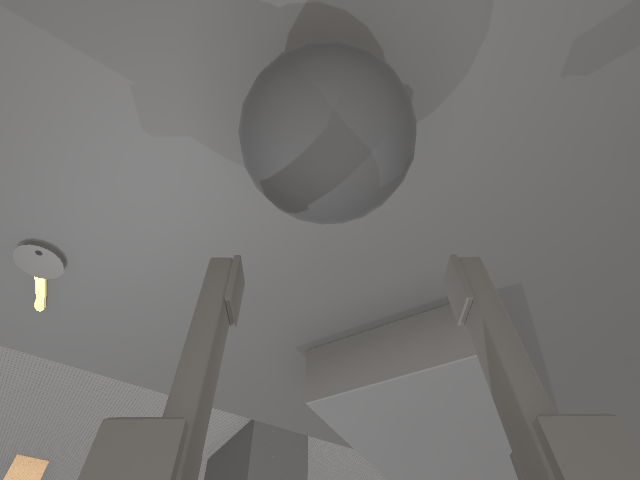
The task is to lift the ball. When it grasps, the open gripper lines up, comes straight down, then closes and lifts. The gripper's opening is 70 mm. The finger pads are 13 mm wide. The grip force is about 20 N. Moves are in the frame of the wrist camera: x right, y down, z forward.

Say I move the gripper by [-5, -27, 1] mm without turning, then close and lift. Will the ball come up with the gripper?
No

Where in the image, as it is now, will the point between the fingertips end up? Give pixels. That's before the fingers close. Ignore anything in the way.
[330, 189]

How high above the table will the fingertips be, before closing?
61 mm

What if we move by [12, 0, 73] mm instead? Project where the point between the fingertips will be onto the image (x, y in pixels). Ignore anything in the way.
[359, 258]

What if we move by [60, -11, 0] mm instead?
[519, 236]

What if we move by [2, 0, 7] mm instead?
[348, 267]

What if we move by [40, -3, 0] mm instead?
[462, 259]

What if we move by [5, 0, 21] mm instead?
[354, 264]

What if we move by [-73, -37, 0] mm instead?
[134, 161]

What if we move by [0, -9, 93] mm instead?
[334, 241]

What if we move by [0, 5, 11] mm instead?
[343, 279]
